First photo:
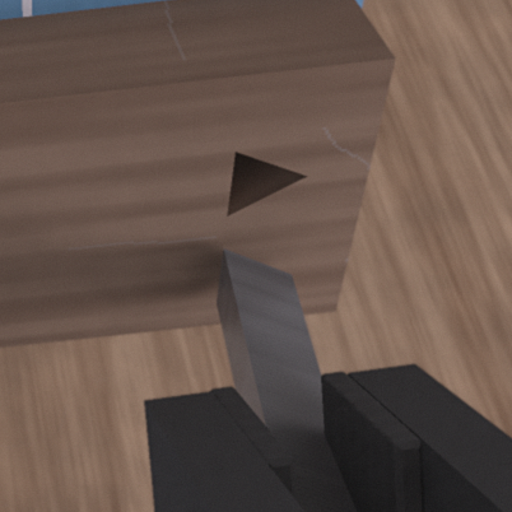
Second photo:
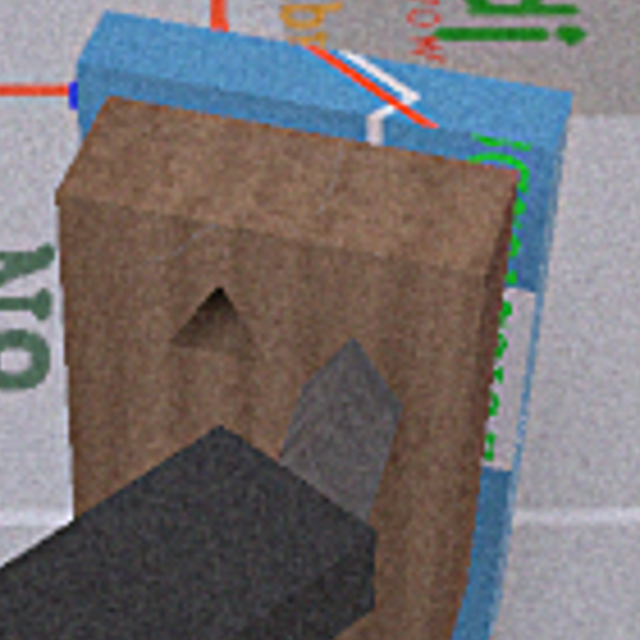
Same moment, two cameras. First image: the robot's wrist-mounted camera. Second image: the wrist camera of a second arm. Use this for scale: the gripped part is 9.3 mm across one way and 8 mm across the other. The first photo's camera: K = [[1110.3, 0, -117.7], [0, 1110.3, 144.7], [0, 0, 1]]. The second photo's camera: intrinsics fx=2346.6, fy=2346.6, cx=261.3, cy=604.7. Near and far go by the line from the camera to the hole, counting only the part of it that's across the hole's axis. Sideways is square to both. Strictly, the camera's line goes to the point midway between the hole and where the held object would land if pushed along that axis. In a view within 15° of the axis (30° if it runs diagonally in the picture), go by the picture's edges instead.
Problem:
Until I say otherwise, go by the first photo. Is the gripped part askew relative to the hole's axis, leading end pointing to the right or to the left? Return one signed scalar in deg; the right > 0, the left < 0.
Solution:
6
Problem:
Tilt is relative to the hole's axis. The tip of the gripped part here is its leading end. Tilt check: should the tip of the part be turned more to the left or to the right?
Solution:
left
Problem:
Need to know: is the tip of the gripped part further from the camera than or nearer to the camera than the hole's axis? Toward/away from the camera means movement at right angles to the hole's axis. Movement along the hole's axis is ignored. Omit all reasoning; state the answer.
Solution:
further
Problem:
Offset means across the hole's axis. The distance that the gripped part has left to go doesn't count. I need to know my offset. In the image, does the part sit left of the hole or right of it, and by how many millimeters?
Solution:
Left of it, 5.3 mm
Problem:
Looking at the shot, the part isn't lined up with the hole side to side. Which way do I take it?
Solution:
Right
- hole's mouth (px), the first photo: x=256, y=182
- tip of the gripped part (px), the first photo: x=243, y=275
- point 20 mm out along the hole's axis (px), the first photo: x=321, y=322
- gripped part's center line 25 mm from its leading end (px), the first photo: x=291, y=464
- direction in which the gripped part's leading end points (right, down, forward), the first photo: [0.06, -0.65, 0.75]
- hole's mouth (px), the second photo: x=218, y=331
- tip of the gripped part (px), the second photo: x=353, y=376
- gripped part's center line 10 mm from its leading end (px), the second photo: x=325, y=461
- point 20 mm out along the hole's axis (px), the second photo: x=153, y=482
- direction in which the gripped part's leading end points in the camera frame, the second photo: [0.26, -0.78, 0.56]
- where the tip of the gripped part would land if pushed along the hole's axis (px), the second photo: x=357, y=363
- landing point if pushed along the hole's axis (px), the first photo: x=239, y=264
